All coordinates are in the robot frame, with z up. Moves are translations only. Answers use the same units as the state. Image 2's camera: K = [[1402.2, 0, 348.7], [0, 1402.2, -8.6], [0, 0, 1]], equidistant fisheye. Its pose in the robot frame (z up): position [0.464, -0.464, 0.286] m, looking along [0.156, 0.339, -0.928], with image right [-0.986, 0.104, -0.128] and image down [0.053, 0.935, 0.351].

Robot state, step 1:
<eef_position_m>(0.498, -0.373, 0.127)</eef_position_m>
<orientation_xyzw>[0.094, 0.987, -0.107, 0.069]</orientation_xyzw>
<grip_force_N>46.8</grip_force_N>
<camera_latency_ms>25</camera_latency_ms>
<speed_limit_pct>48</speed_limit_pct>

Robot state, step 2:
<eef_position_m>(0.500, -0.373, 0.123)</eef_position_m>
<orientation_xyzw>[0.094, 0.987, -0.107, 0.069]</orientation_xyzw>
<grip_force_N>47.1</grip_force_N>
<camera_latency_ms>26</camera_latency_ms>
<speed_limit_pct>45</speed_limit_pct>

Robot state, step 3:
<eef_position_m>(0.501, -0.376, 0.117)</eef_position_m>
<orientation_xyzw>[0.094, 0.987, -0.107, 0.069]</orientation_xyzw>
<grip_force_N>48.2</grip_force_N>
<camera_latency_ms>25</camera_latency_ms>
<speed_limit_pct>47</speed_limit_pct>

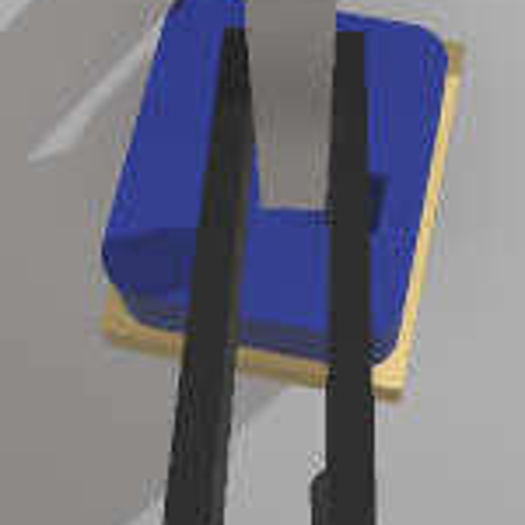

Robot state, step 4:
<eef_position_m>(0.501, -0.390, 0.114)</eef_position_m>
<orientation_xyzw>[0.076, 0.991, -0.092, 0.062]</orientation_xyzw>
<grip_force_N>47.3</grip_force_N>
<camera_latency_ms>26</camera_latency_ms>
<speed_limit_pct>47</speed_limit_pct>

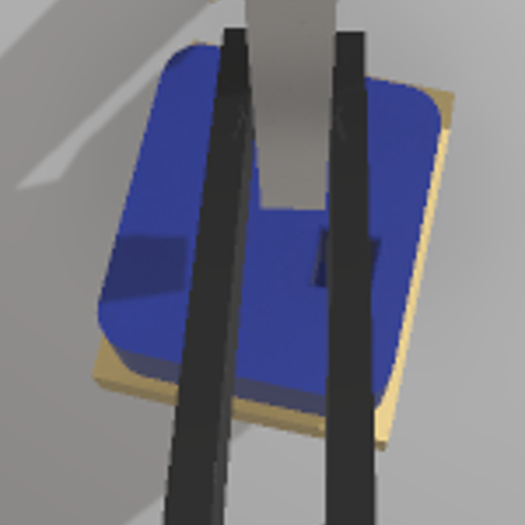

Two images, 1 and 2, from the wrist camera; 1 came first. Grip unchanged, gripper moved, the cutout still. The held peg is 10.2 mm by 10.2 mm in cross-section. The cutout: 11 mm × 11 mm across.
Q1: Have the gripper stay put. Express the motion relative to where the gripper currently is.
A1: (0.000, 0.000, 0.000)
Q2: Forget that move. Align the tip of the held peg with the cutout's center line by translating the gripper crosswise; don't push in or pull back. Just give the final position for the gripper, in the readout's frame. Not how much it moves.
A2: (0.492, -0.386, 0.115)
